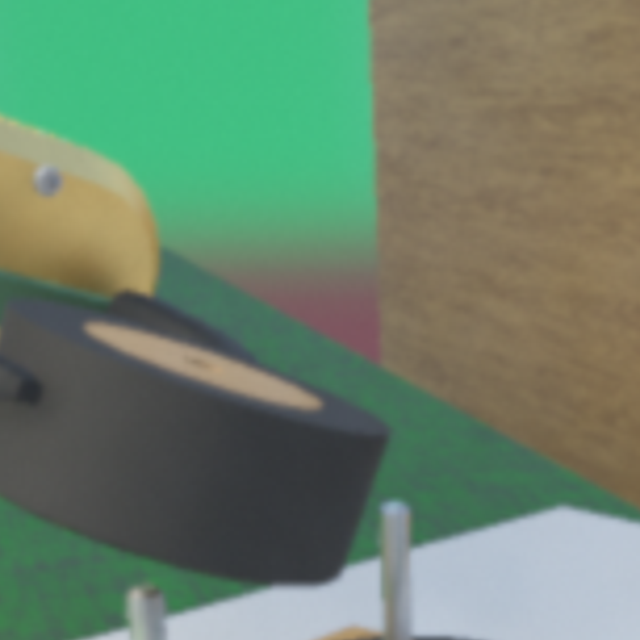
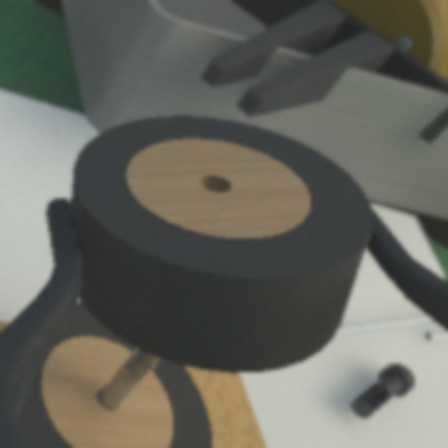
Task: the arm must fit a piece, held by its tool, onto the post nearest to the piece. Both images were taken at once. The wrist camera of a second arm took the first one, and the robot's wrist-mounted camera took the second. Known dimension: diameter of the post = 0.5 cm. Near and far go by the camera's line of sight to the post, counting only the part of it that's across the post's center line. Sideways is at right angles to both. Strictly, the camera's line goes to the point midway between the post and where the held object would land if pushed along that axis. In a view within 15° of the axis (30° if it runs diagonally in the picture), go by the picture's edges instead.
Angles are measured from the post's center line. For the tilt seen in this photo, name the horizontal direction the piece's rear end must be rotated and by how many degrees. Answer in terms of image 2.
Right, 21°

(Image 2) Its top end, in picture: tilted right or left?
left

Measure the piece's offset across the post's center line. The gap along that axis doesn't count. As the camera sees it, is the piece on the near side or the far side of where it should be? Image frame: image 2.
the far side

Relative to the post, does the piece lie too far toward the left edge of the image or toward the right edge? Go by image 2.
It lies too far toward the left edge.

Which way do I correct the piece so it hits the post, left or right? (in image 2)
right

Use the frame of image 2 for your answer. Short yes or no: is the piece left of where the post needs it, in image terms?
Yes
